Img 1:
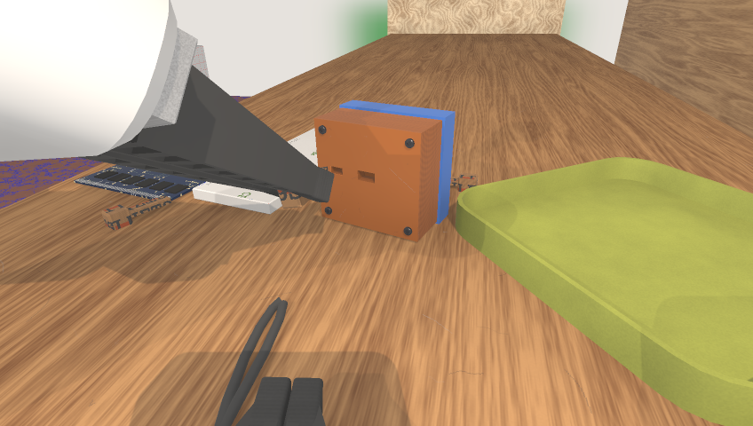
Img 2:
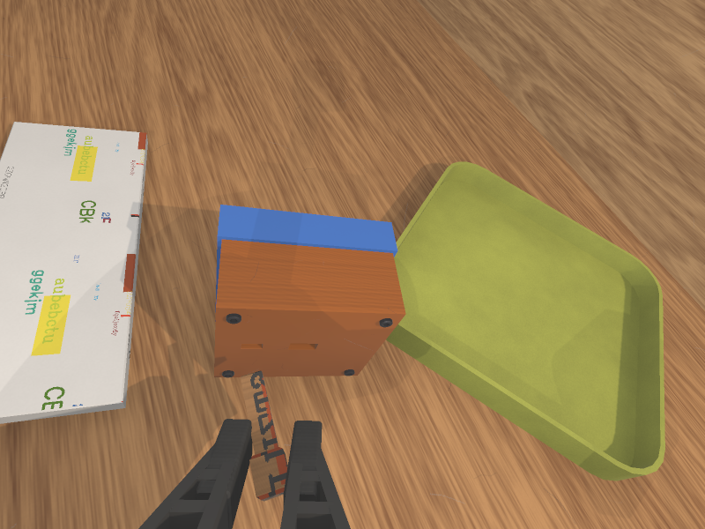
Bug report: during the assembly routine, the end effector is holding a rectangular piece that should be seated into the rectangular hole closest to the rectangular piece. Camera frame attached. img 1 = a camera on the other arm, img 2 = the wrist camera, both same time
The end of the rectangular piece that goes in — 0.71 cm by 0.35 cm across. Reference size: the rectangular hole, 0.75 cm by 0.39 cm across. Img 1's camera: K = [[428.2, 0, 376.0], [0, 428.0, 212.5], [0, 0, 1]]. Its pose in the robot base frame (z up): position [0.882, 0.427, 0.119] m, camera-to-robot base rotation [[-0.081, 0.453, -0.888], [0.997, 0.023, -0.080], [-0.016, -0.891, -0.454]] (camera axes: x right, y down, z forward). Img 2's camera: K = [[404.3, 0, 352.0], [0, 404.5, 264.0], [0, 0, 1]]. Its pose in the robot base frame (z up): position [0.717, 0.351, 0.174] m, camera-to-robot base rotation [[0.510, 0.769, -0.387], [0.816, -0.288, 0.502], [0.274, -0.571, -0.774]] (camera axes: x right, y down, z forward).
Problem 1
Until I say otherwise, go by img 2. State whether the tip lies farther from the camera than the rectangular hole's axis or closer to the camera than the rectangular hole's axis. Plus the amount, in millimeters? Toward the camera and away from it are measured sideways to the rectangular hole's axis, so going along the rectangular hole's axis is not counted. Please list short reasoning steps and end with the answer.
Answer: Img 2: tip at x=251, y=374, rectangular hole at x=251, y=346
Img 1: tip at x=322, y=170, rectangular hole at x=336, y=170
Let g be the gap along the axis, d the offset away from img 2's camera, and s the offset to the right in img 2
s ≈ 0.2 mm
In img 2 it looks 9.4 mm out along the axis: 0.91 g + 0.41 d = 9.4
In img 1 it looks -3.8 mm across the axis (down is positive): 0.87 d + 0.49 s = -3.8
Solving: g = 12.3 mm, d = -4.5 mm
Answer: closer, 4.5 mm

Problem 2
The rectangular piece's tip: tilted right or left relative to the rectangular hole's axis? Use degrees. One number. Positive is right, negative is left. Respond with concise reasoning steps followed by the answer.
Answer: Tip at x=251, y=374
30 mm back along its center line: x=270, y=468
If it were straight, that would be at x=248, y=473
The difference has a component of 21.8 px right
At about 3.45 px/mm, that's 21.8 / 3.45 = 6.3 mm
Its rear end leans asin(6.3 / 30) = 12° that way, so its tip points left
Answer: -12

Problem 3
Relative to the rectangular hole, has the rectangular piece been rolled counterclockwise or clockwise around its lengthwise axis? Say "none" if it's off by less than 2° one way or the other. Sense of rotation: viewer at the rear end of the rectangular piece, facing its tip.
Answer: counterclockwise
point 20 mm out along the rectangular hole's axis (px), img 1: x=314, y=183
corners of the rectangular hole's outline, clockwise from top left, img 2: x=241, y=343, x=262, y=344, x=261, y=348, x=240, y=348
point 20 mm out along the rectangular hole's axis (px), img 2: x=250, y=401
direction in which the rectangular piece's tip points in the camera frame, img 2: [-0.31, -0.81, 0.50]
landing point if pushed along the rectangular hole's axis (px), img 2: x=252, y=340
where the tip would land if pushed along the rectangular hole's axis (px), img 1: x=336, y=162

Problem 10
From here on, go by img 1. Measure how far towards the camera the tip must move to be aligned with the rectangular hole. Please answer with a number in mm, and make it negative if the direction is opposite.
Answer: -2.4

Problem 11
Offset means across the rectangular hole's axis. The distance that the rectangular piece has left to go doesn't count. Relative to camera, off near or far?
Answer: Near

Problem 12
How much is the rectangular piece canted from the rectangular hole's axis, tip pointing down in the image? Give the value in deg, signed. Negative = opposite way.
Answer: -6

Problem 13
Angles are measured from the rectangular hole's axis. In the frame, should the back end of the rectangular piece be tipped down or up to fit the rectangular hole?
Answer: up
